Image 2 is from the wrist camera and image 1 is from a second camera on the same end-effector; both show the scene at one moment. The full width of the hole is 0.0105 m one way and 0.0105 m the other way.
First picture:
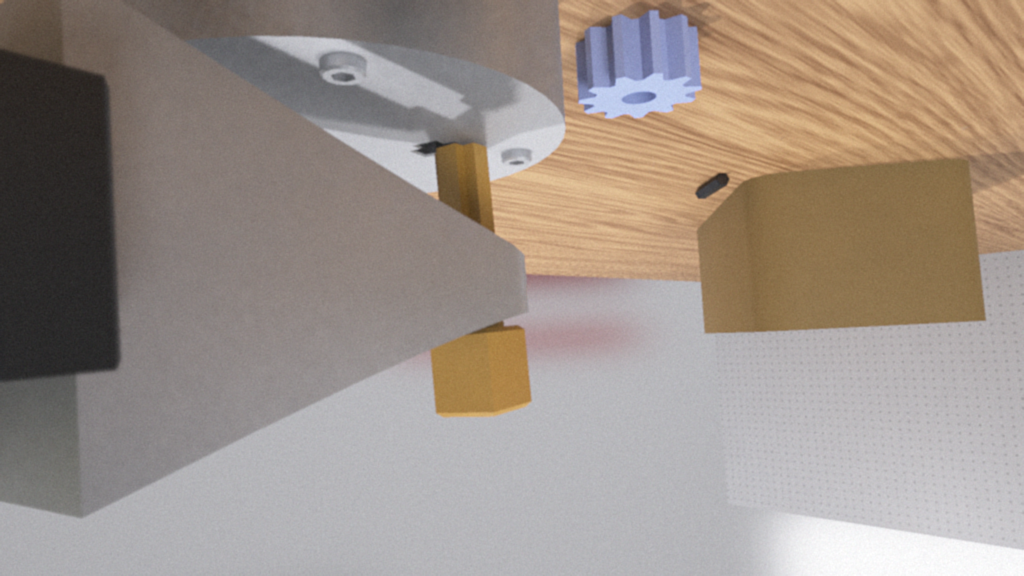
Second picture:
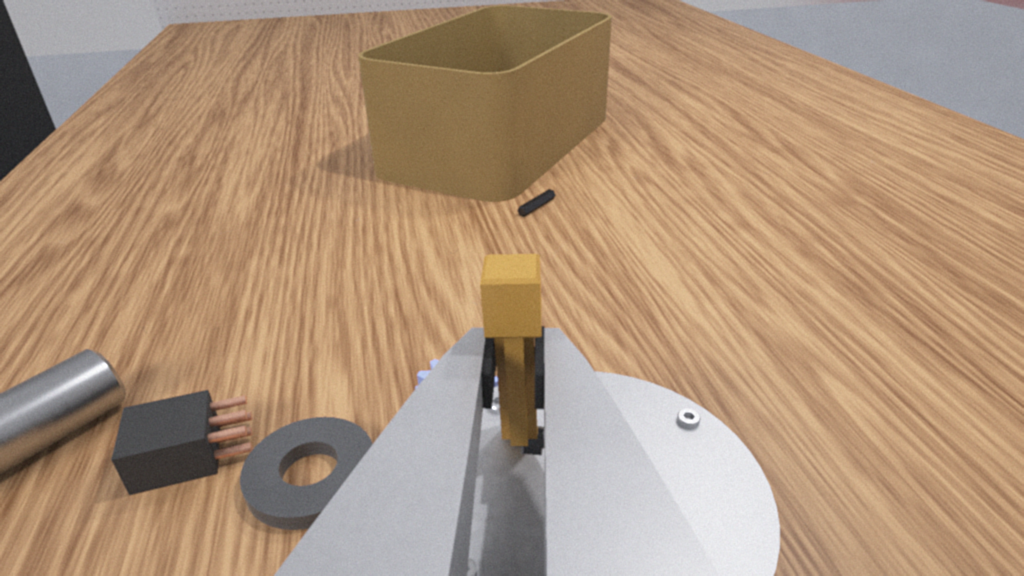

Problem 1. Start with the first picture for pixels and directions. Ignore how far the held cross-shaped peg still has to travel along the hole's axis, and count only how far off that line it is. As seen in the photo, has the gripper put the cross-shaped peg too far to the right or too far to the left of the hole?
It has put it too far to the right.
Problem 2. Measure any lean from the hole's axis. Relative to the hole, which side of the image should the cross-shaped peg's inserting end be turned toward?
Right
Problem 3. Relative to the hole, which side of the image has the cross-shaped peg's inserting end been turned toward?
Left
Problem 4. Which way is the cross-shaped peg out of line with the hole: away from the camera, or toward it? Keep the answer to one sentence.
It is out of line toward the camera.
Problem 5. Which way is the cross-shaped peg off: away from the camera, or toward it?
toward
